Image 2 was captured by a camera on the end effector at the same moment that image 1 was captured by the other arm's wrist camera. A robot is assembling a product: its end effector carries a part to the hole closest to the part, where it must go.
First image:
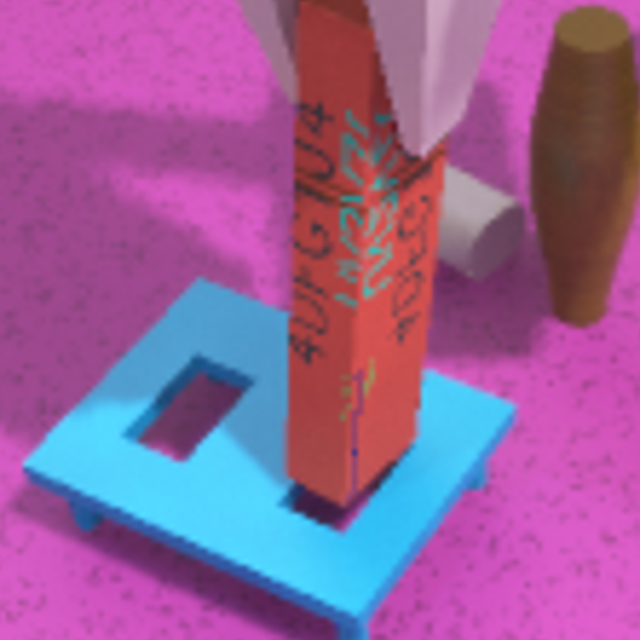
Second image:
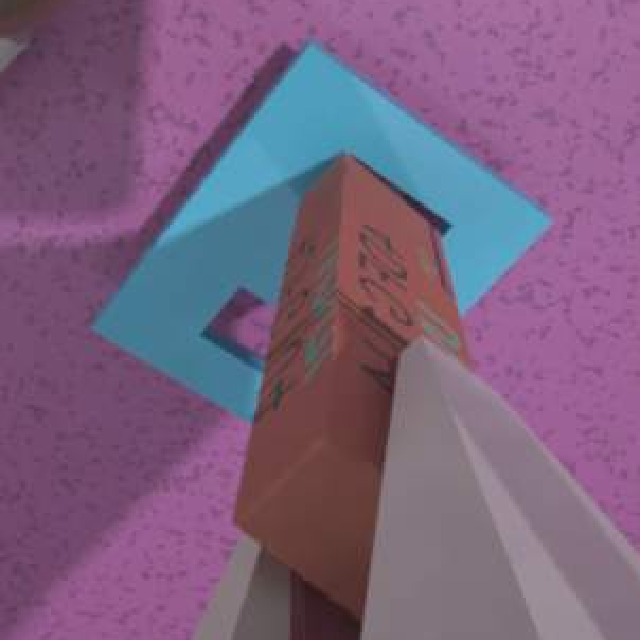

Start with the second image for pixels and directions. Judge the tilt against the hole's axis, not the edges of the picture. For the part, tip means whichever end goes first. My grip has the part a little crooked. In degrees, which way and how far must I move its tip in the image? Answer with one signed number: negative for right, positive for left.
2.5°

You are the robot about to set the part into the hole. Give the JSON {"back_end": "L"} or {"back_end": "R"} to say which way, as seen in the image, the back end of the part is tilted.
{"back_end": "L"}

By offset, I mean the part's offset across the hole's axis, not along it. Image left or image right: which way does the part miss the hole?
Image left

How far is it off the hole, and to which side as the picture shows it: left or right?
1.5 mm to the left

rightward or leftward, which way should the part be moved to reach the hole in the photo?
rightward

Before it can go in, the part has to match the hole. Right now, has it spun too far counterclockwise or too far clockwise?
clockwise

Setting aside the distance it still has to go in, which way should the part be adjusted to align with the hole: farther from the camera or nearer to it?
Farther

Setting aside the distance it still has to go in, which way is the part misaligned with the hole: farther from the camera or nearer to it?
Nearer

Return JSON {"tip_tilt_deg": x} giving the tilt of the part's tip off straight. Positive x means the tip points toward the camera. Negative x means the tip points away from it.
{"tip_tilt_deg": -7.8}

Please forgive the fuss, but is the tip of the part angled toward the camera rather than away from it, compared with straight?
No

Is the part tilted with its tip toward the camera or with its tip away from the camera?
It's tilted 7.8° with its tip away from the camera.
